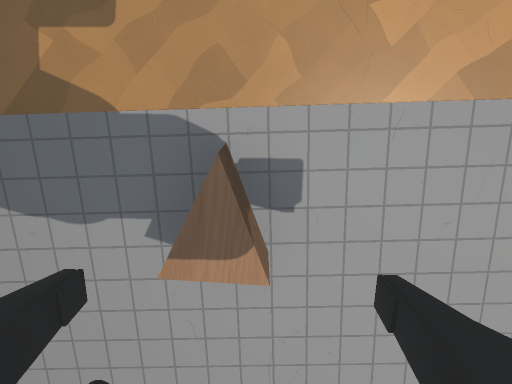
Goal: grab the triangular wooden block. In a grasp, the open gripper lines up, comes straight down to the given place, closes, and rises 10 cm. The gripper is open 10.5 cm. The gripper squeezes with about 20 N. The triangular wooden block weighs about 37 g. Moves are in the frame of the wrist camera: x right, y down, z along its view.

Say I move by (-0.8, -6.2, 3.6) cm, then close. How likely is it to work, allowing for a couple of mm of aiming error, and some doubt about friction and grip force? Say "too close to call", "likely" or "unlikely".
too close to call
